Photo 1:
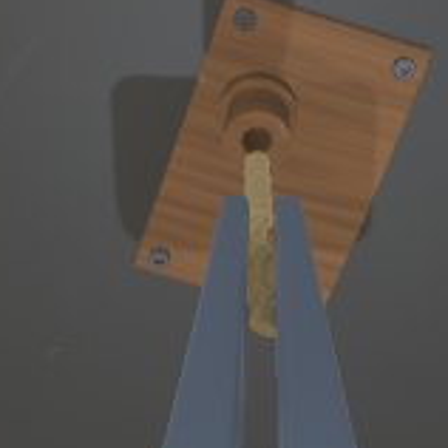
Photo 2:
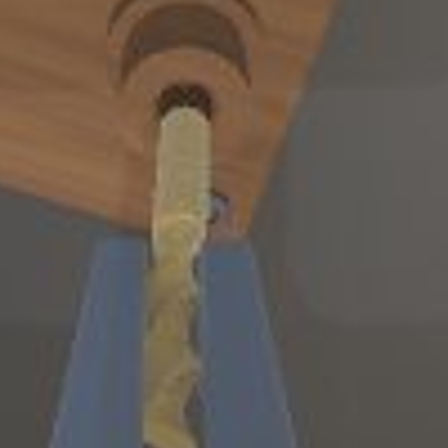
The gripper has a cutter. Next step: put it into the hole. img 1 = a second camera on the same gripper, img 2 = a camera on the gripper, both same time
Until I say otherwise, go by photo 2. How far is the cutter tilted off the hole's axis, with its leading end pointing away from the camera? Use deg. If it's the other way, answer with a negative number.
0

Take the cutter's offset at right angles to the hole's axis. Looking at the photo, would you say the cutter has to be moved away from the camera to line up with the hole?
Yes

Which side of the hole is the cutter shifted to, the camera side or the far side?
The camera side, 1 mm.
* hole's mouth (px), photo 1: [257, 142]
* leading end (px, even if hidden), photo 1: [256, 160]
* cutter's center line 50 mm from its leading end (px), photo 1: [262, 300]
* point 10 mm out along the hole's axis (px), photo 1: [256, 162]
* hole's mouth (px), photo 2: [185, 109]
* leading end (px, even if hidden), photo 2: [185, 125]
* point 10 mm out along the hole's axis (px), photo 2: [185, 147]
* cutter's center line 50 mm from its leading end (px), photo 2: [170, 385]
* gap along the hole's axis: 7 mm
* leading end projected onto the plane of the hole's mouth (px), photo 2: [185, 100]
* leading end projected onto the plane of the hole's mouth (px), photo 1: [257, 147]
